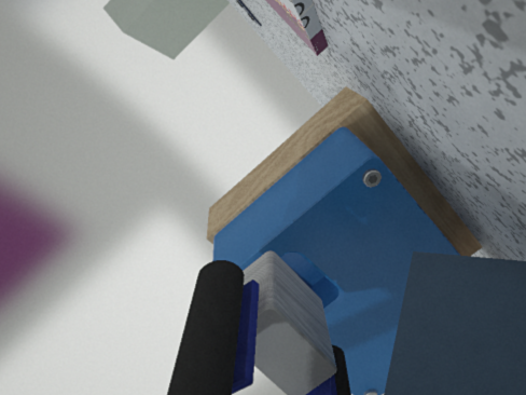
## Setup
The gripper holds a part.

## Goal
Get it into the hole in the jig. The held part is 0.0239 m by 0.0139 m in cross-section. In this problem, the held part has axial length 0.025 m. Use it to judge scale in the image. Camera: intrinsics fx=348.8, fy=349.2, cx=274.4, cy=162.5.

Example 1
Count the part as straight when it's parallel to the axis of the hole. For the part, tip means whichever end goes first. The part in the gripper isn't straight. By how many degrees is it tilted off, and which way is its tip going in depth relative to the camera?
9°, tip away from the camera
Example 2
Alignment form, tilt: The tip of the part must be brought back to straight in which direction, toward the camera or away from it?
The tip must be brought back 9° toward the camera.
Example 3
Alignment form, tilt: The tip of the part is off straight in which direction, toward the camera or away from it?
The tip is off straight by 9° away from the camera.
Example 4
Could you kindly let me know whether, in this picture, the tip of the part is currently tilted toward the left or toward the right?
The tip is tilted toward the right.
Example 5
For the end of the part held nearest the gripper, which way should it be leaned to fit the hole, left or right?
right
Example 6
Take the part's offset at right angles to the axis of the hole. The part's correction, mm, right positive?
5.8 mm
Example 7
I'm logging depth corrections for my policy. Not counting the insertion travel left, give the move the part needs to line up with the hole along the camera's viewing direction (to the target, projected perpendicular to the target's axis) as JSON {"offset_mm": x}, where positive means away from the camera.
{"offset_mm": 13.6}
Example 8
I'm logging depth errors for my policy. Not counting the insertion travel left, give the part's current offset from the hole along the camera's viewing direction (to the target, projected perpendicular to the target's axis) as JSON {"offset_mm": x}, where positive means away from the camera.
{"offset_mm": -13.6}
